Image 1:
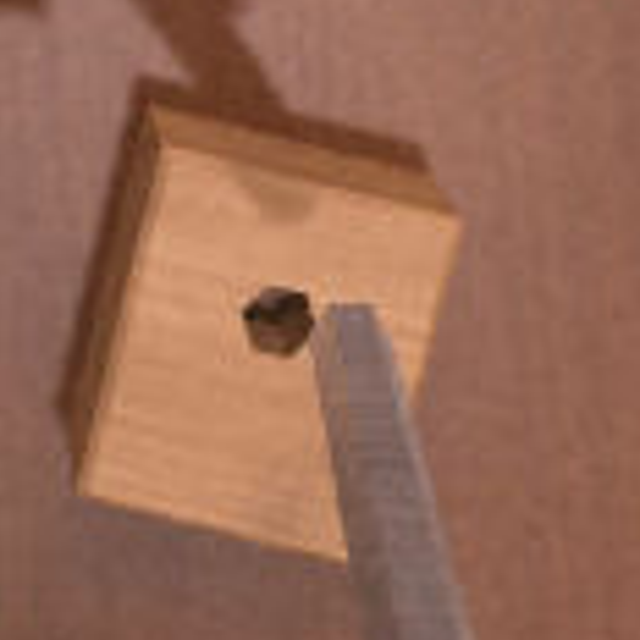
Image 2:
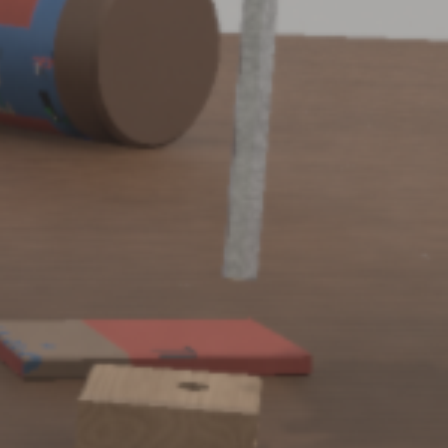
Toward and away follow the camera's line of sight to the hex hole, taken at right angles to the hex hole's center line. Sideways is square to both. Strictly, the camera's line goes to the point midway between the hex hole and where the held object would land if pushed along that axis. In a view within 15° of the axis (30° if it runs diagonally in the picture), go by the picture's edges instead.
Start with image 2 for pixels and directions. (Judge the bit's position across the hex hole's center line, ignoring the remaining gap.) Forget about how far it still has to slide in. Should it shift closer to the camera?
No

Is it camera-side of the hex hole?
Yes.

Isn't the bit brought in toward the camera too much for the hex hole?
Yes

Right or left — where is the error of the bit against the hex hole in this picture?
Right

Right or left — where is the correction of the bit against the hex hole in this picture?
Left

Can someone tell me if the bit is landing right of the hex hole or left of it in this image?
It's landing right of it.

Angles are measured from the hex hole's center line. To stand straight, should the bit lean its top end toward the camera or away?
toward
